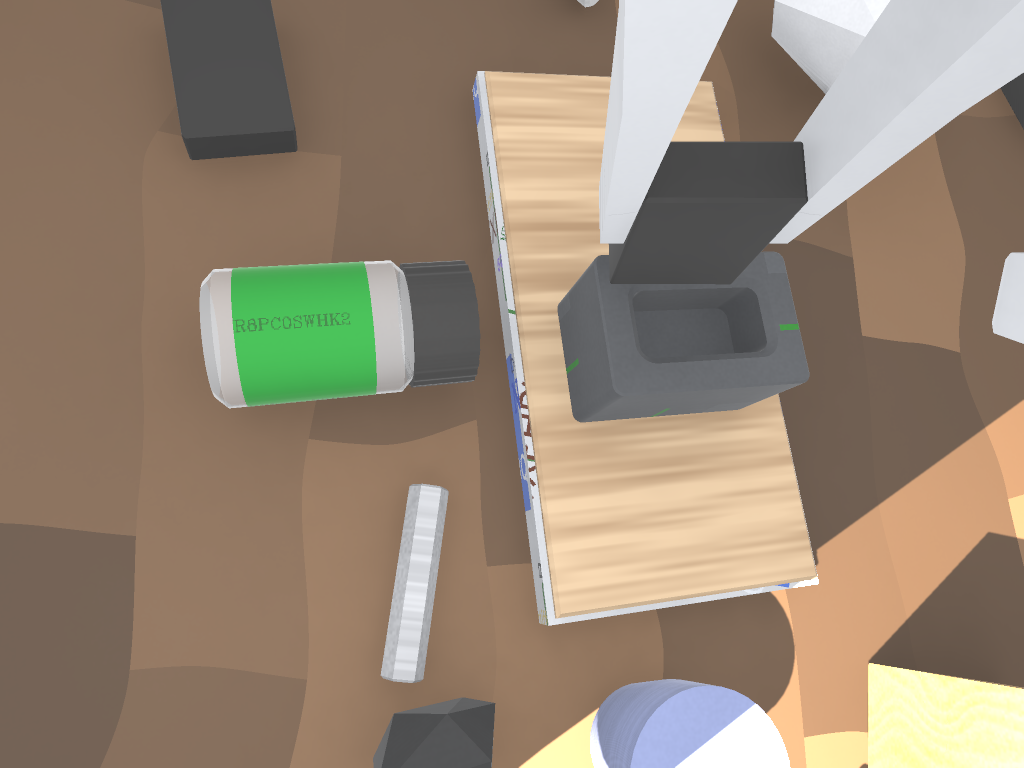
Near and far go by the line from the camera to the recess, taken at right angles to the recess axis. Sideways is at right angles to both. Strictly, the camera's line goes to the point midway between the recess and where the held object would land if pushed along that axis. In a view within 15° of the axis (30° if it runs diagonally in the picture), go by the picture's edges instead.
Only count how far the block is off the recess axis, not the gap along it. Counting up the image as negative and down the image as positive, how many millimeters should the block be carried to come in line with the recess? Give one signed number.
+12.1 mm
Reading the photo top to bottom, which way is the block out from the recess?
Toward the top
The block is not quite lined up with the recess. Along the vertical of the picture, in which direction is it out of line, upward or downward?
Upward
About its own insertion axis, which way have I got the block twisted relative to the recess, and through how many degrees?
Clockwise, through 6.7 degrees.
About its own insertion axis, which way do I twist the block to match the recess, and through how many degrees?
Counterclockwise, through 6.7 degrees.
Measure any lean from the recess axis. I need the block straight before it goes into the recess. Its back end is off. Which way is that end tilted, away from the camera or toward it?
Toward the camera.
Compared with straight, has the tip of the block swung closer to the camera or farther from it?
farther
